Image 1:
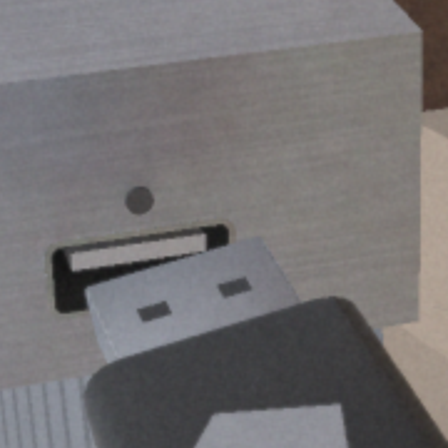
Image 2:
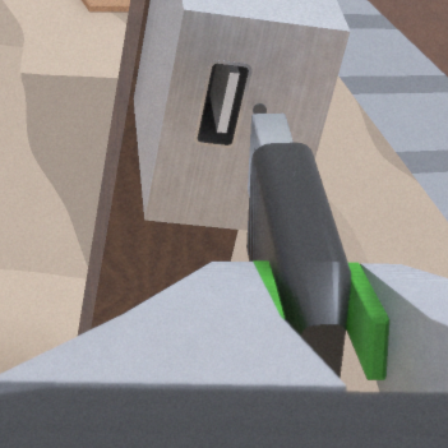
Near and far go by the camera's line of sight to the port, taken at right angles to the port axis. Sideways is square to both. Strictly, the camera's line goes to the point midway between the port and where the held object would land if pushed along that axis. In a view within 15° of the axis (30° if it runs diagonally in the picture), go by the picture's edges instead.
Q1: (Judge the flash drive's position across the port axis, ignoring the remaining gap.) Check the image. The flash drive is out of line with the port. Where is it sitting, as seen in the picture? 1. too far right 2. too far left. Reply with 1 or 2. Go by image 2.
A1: 1
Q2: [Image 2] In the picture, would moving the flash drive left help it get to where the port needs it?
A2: Yes
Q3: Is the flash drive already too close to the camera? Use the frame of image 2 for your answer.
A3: No
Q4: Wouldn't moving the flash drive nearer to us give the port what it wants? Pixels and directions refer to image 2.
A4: Yes
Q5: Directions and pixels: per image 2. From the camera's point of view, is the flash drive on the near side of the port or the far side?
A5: The far side.
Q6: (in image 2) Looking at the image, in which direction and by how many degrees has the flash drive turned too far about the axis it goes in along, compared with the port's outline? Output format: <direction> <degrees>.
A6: counterclockwise 9
